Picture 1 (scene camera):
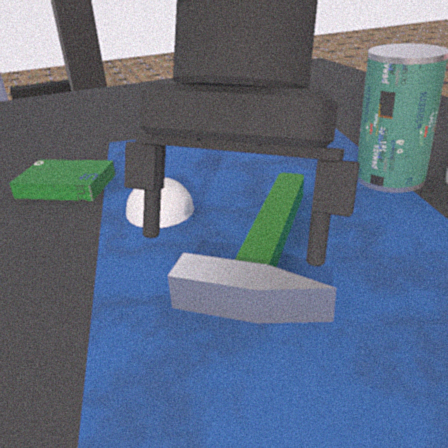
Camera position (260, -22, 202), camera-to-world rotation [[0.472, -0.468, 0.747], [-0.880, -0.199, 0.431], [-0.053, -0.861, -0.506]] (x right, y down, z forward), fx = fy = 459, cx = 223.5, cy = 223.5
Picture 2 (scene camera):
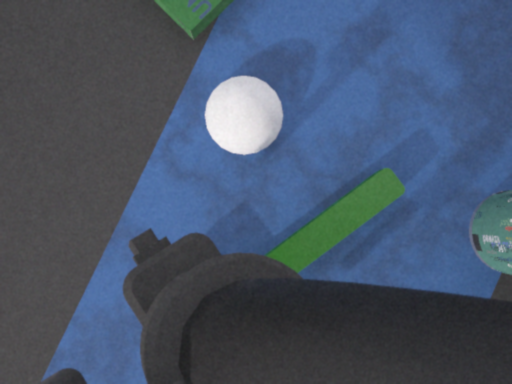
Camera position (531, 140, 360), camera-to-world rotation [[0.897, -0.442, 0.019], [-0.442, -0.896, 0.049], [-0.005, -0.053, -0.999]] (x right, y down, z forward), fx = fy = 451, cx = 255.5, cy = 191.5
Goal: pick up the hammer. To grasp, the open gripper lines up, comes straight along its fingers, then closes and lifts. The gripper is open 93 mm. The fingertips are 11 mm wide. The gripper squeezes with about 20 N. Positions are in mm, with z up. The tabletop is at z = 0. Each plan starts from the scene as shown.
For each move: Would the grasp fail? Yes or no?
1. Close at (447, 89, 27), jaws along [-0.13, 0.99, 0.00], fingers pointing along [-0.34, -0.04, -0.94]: Yes
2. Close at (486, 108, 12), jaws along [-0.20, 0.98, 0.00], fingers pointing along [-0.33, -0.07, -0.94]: No
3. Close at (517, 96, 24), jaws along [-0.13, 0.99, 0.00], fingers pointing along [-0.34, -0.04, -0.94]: Yes
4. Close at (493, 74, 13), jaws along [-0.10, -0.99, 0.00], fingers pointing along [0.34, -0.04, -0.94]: No
